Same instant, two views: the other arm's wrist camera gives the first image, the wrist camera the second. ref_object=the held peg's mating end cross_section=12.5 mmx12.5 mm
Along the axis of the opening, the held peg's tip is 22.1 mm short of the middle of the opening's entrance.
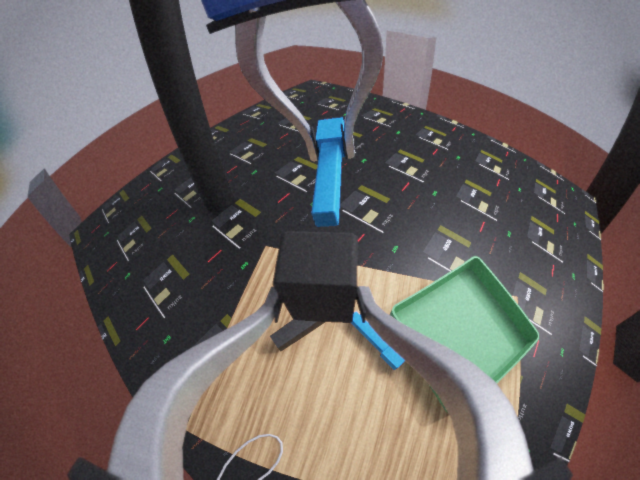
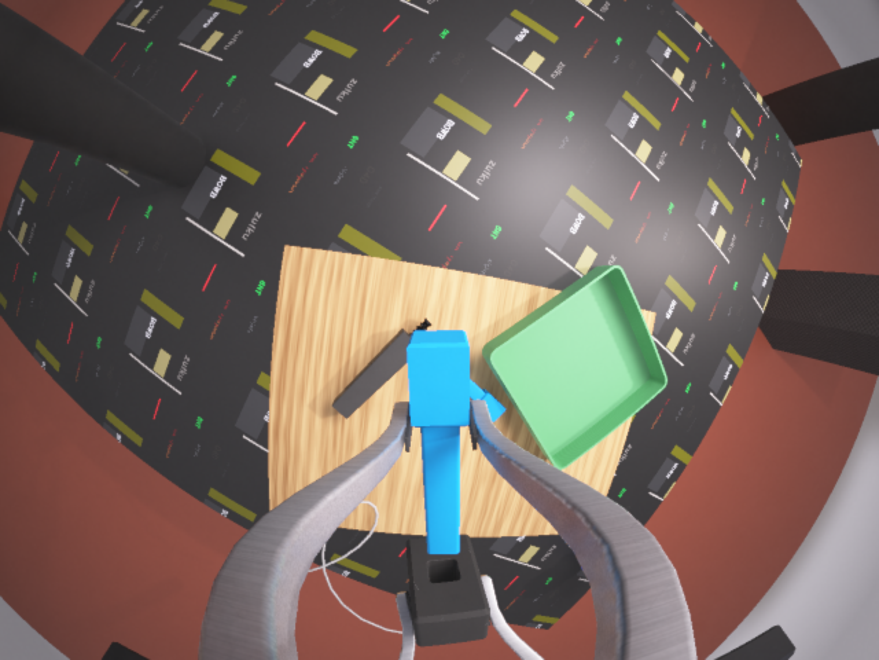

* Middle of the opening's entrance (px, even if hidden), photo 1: (322, 260)
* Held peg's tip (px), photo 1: (325, 219)
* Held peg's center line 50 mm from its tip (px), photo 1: (330, 158)
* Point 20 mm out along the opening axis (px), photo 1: (325, 227)
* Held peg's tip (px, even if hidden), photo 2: (443, 543)
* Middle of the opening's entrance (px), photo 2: (443, 570)
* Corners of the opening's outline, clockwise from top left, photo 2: (426, 561), (455, 558), (460, 579), (429, 583)
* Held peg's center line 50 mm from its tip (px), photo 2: (440, 440)
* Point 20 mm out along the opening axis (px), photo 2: (442, 541)
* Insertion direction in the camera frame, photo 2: [0.02, 0.97, 0.24]
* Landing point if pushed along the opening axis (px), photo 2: (444, 576)
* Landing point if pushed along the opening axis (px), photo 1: (321, 257)

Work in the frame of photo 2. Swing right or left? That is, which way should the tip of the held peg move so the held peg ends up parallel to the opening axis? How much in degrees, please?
0°

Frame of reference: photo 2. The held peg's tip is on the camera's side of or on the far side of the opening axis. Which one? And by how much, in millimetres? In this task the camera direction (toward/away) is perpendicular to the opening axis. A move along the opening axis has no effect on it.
Camera's side, 4 mm

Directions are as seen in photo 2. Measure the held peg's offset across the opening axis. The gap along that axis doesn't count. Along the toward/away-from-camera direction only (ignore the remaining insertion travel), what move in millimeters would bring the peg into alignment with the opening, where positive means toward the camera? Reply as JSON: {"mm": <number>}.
{"mm": -4}

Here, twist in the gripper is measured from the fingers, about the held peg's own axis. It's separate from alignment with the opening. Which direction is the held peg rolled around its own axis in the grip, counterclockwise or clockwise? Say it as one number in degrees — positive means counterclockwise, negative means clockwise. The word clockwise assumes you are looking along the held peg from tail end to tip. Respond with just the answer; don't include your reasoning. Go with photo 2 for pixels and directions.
-1

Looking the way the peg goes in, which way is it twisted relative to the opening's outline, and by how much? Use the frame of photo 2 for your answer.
Clockwise, 8°

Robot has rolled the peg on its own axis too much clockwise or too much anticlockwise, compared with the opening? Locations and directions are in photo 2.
clockwise
